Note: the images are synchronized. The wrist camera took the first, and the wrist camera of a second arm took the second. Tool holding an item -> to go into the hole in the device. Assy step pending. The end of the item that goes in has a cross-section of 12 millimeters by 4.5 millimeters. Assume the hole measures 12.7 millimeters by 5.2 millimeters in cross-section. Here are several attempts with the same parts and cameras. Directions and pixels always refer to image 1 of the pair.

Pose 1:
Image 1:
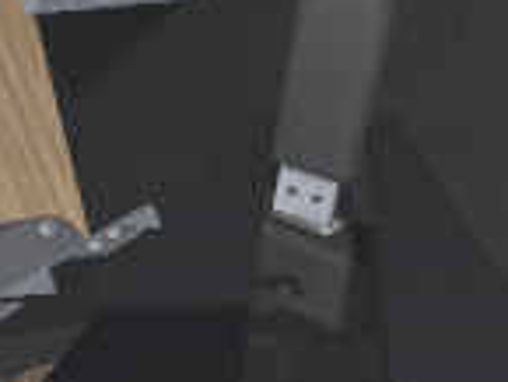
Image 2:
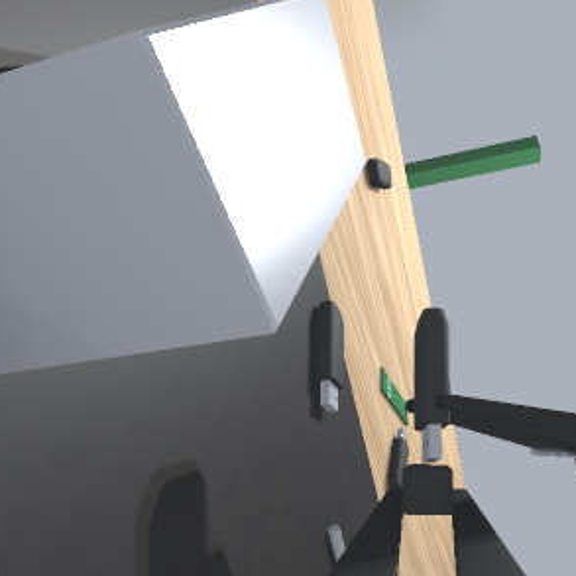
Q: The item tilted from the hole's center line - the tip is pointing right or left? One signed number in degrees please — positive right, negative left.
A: -5
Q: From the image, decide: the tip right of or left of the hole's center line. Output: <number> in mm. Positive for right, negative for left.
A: -1.0
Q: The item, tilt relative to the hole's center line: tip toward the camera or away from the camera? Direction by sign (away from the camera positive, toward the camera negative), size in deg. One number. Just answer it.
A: 2
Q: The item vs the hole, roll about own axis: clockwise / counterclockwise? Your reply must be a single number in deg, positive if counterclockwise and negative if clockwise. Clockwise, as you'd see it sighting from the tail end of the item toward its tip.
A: 13
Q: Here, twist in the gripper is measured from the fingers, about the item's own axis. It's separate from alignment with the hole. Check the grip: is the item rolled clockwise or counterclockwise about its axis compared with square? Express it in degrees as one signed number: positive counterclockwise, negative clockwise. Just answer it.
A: -16
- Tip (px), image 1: (302, 213)
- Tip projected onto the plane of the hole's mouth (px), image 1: (301, 221)
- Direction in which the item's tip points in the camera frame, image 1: [-0.17, 0.91, 0.37]

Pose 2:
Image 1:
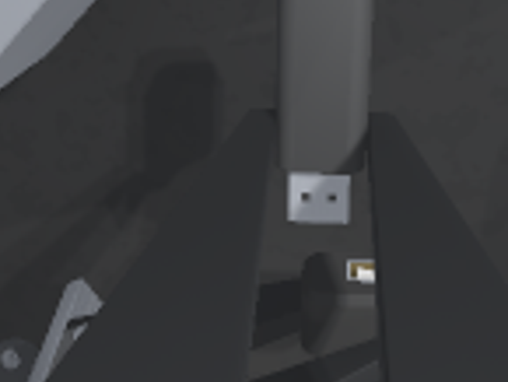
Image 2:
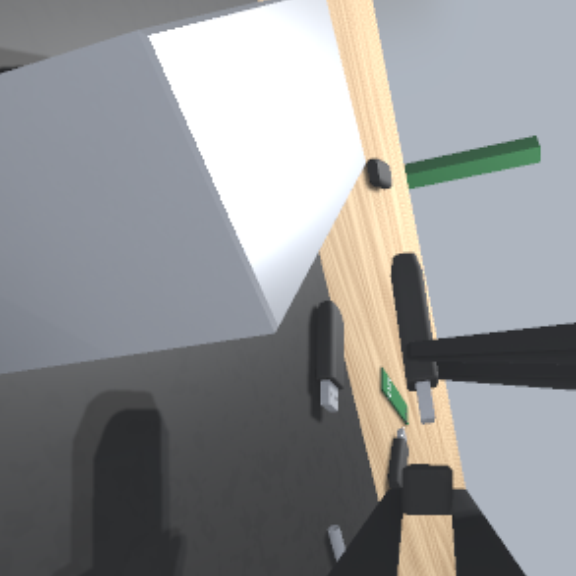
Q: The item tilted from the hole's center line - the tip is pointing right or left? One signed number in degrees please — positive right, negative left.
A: 0
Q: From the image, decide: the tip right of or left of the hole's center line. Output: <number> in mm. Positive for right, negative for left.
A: -13.4
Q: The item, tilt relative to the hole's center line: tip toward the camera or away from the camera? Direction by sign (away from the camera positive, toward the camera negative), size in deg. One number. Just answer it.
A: -9
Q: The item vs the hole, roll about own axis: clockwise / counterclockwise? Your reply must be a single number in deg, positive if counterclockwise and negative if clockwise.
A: 0
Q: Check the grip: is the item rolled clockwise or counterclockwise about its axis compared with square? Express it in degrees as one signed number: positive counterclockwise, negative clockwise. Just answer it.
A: 0
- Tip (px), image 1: (318, 217)
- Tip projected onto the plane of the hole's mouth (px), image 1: (316, 271)
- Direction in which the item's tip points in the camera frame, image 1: [-0.02, 0.95, 0.30]

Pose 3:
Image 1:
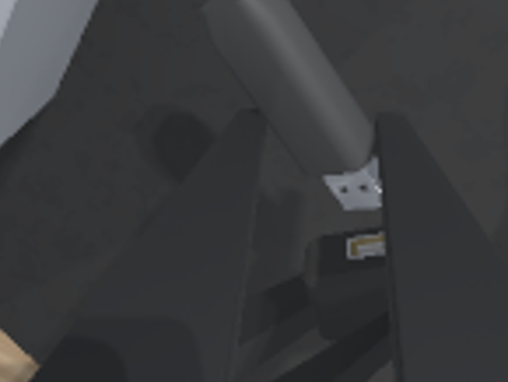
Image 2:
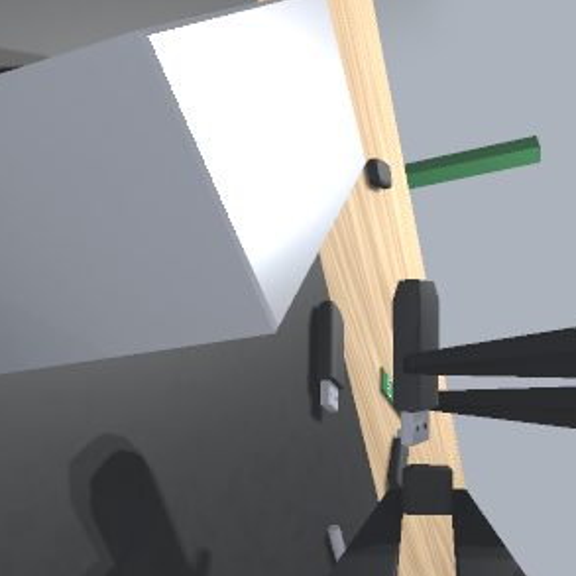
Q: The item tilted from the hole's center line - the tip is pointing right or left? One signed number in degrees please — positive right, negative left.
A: 18
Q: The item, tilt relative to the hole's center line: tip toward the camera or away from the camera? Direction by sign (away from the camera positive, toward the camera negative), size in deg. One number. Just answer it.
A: -2
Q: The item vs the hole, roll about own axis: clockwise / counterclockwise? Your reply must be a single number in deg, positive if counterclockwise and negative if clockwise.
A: -30
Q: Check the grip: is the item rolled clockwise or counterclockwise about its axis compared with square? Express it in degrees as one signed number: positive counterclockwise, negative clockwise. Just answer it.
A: -30
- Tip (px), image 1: (371, 201)
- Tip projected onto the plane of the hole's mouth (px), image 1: (379, 233)
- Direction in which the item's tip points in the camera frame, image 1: [0.52, 0.77, 0.36]

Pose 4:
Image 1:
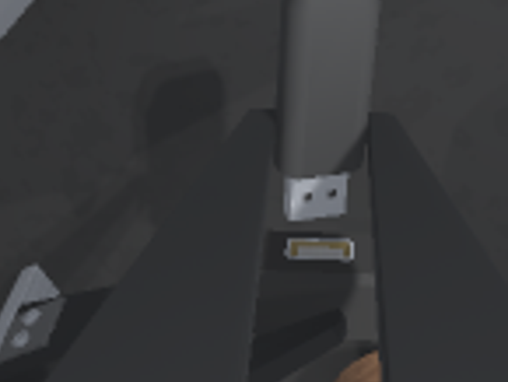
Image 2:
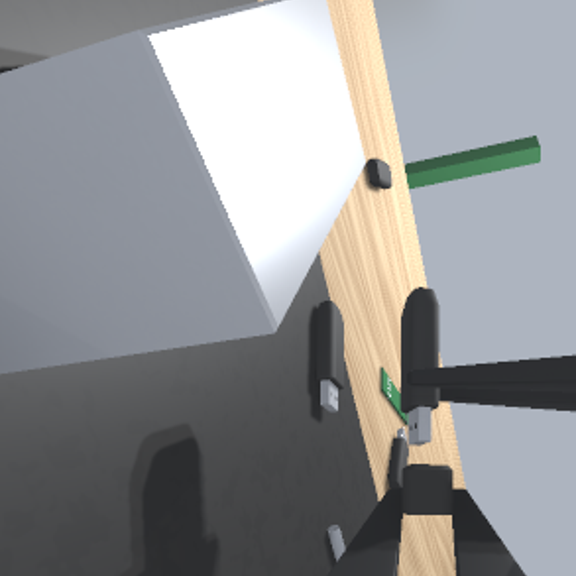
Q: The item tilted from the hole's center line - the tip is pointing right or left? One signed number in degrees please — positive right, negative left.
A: -2
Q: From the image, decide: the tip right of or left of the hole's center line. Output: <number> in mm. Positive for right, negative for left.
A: -1.5
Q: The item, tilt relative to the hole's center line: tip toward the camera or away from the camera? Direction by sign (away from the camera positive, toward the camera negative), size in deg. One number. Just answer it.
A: 0
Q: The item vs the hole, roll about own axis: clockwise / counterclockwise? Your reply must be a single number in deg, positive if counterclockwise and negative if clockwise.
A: 20
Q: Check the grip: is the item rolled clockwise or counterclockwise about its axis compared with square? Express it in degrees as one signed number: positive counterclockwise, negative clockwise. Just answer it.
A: 20
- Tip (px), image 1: (314, 212)
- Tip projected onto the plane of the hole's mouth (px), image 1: (313, 242)
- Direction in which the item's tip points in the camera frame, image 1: [-0.05, 0.90, 0.44]
